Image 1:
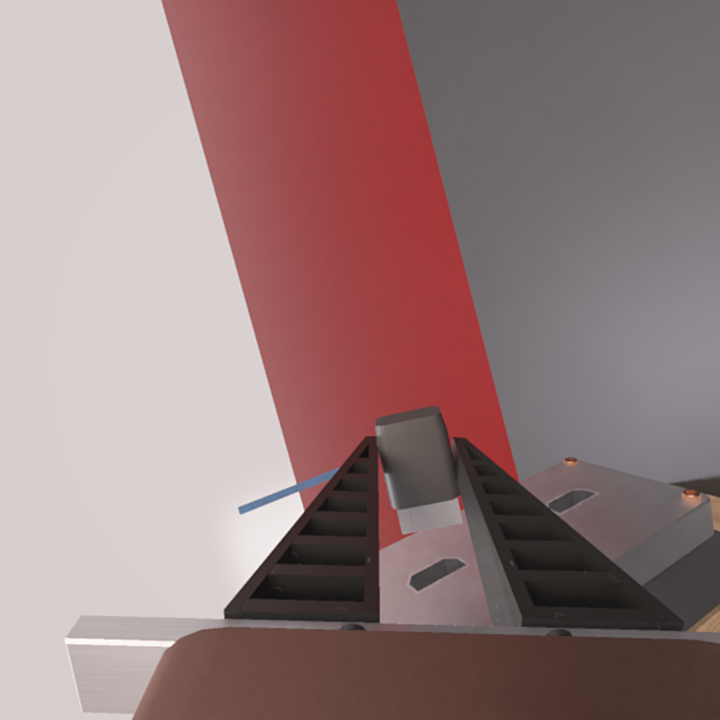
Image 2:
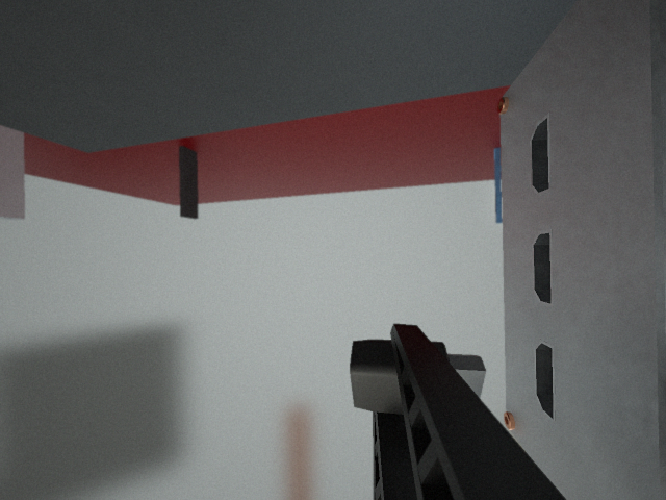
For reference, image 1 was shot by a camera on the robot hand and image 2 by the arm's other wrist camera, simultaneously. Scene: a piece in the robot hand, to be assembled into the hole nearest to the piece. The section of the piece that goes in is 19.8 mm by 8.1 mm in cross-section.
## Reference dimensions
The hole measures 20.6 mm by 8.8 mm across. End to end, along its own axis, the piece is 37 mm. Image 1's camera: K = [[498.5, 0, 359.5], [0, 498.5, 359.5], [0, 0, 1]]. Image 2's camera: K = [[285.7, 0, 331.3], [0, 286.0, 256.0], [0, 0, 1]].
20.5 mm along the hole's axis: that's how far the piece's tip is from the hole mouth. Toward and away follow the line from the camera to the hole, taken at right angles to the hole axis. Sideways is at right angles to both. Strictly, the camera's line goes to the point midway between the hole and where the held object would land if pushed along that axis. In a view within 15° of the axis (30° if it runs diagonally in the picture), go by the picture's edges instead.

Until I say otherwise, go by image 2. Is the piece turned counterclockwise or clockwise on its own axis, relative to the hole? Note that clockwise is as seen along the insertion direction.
clockwise

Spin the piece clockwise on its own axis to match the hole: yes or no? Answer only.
no

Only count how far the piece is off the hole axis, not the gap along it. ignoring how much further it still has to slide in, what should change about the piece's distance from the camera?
make it farther

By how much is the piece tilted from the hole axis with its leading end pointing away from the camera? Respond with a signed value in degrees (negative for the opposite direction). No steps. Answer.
-2

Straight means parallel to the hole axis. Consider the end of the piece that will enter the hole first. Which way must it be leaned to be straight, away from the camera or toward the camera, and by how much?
Away from the camera, 2°

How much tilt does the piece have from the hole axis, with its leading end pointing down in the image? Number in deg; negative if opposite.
+1
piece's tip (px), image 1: (431, 523)
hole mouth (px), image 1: (435, 572)
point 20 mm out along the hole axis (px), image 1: (424, 519)
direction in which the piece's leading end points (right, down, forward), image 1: [0.23, 0.97, 0.12]
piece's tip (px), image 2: (477, 381)
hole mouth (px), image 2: (544, 377)
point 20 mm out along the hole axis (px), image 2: (474, 374)
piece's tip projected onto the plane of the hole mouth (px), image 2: (553, 385)
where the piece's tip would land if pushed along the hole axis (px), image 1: (442, 578)

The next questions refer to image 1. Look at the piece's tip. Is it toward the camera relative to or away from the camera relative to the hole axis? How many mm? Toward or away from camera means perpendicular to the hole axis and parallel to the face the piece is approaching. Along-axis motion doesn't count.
4 mm toward

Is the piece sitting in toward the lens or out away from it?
in
